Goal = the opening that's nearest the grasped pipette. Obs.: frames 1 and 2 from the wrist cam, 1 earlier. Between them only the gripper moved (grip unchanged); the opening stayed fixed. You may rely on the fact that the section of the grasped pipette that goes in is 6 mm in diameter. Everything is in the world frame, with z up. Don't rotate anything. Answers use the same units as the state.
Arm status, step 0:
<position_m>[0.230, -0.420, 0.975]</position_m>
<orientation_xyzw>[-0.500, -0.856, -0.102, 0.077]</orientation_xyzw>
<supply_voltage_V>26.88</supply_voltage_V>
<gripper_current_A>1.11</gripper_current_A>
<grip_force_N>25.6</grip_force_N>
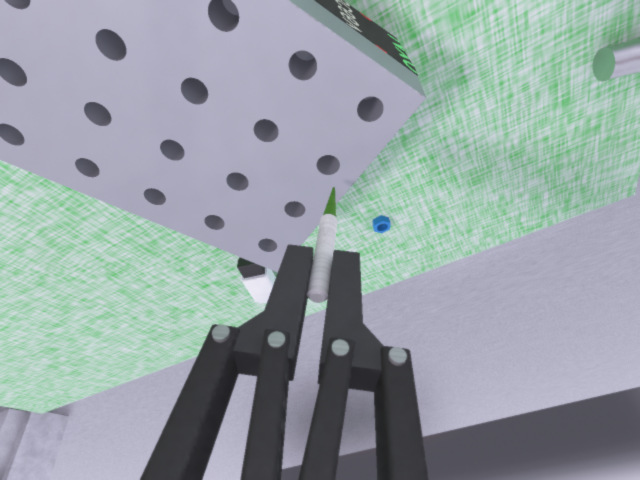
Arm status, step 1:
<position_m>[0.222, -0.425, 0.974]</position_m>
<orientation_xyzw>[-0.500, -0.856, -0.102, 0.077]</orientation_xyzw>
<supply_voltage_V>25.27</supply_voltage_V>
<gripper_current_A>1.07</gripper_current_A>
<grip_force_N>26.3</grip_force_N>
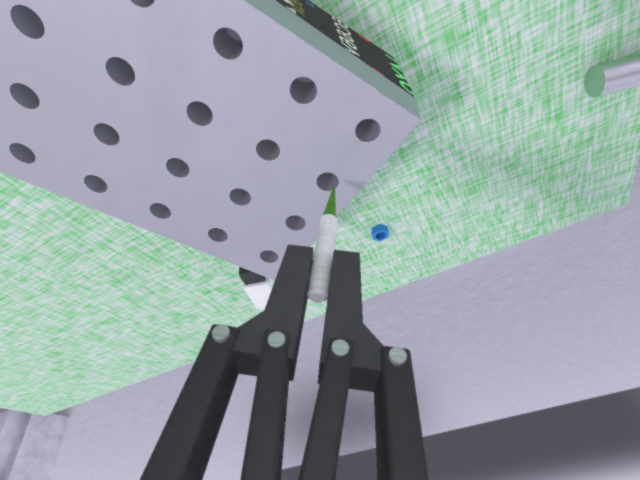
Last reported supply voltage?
25.27 V

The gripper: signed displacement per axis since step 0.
[-0.008, -0.005, -0.001]

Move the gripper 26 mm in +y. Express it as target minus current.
[0.000, 0.026, 0.000]
